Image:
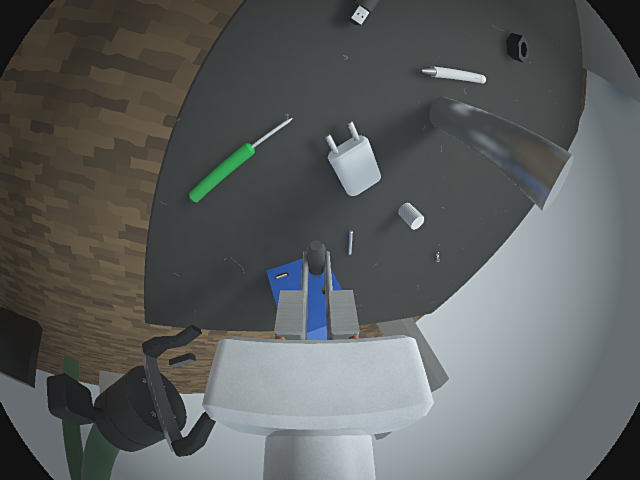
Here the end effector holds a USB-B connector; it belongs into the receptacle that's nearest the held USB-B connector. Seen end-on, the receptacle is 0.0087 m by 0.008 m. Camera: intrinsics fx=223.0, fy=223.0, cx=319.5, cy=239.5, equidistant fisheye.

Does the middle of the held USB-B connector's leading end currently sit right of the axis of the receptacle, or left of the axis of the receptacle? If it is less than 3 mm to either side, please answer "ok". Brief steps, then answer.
Tip at [316, 274], receptacle at [325, 289]
Gap along the axis ≈ 30.8 mm
Pushed straight in, it lands at [318, 292]
Its miss has a component of 7.1 px left
Scale that way ≈ 1.05 px/mm
Offset = 7.1 / 1.05 = 6.8 mm
Final answer: left
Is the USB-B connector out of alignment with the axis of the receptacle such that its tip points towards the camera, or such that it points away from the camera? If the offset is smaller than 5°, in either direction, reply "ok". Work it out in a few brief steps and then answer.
Tip at [316, 274]
50 mm back along its center line: [316, 246]
If it were straight, that would be at [310, 232]
The difference has a component of 13.0 px towards the camera
At about 1.12 px/mm, that's 13.0 / 1.12 = 11.6 mm
Its back end leans asin(11.6 / 50) = 13° that way, so its tip points away from the camera
Final answer: away
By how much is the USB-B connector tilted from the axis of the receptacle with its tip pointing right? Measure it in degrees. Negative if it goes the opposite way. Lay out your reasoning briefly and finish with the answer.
Tip at [316, 274]
50 mm back along its center line: [316, 246]
If it were straight, that would be at [310, 232]
The difference has a component of 4.3 px right
At about 1.54 px/mm, that's 4.3 / 1.54 = 2.8 mm
Its back end leans asin(2.8 / 50) = 3° that way, so its tip points left
Final answer: -3
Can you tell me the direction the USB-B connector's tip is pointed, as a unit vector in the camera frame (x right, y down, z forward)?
[-0.01, 0.50, 0.87]
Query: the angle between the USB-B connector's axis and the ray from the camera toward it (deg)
21°
